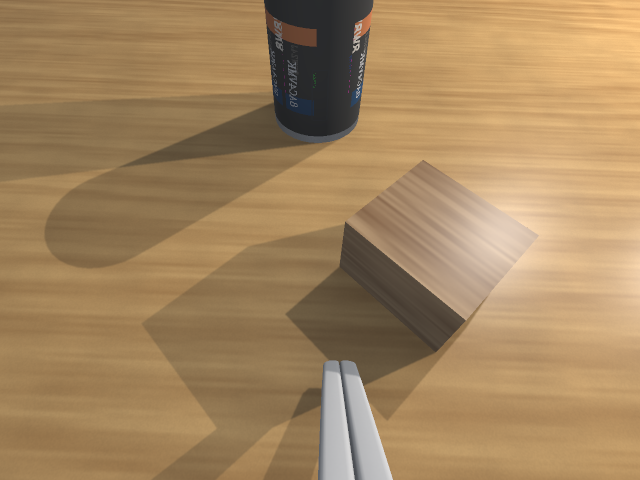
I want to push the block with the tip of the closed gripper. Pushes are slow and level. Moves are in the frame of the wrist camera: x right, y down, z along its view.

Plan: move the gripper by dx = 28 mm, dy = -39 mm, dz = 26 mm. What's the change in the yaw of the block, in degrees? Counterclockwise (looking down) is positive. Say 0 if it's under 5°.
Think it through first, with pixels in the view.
The push goes from (339, 365) to (398, 259).
In the view, it goes mostly up.
The center of mass is at (429, 252). Projected to the push's height, it's at (424, 262).
The push's line passes left of the center of mass.
Pushing up, left of the center of mass, turns it clockwise.
Answer: -12

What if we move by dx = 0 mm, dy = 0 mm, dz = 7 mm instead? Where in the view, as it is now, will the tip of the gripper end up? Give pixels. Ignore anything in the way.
(338, 359)
